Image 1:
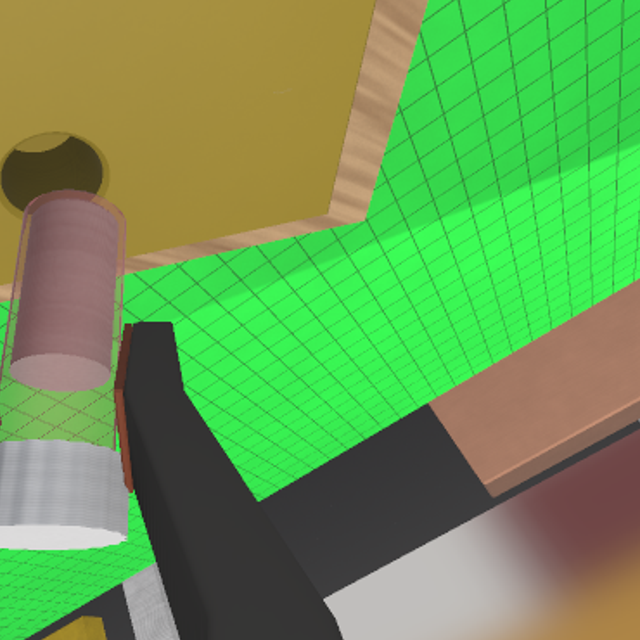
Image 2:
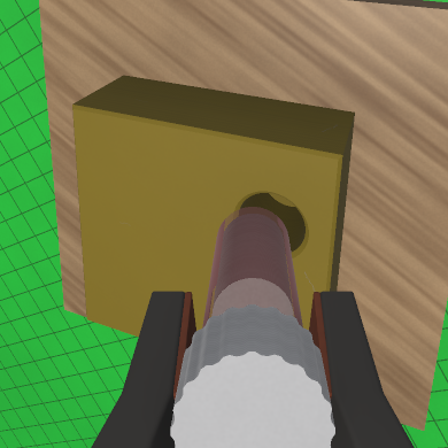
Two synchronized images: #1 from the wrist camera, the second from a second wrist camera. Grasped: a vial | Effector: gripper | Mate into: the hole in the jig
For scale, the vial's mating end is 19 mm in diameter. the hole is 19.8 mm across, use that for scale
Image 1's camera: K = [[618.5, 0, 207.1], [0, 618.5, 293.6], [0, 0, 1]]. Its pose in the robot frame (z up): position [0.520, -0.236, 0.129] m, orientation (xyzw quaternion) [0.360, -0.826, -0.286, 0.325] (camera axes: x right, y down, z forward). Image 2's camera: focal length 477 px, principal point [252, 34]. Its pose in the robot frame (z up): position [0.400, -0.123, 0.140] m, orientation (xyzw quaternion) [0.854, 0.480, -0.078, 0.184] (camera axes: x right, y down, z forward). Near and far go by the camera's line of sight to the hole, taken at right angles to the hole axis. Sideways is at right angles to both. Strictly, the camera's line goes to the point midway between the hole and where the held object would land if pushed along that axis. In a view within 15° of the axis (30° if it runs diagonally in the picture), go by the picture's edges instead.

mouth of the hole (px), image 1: [54, 181]
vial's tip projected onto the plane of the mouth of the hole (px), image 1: [66, 188]
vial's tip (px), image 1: [76, 218]

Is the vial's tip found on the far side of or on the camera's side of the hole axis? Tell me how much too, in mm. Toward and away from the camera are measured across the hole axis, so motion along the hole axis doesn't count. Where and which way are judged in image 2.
camera's side, 1 mm

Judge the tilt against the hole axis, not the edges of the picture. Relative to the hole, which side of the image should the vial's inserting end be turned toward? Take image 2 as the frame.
Right

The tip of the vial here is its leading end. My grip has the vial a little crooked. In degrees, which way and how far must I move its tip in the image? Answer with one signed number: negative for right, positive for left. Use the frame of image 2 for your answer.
-12.2°

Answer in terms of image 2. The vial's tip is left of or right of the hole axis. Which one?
left
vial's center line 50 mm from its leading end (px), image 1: [49, 489]
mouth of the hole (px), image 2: [270, 226]
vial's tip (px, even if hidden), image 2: [252, 240]
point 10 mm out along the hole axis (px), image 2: [259, 249]
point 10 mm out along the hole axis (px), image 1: [63, 213]
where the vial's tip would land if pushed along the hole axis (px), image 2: [263, 218]
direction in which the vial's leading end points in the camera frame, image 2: [0.00, -0.05, 1.00]

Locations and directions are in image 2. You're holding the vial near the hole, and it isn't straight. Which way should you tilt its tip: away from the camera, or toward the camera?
toward

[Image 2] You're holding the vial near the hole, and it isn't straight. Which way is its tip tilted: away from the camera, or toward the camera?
away
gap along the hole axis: 10 mm

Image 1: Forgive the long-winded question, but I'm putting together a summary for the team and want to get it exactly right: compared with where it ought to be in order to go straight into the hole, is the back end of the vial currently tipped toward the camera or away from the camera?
Away

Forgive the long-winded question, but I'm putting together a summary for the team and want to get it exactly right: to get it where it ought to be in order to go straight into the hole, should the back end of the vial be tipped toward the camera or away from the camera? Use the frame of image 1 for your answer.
Toward
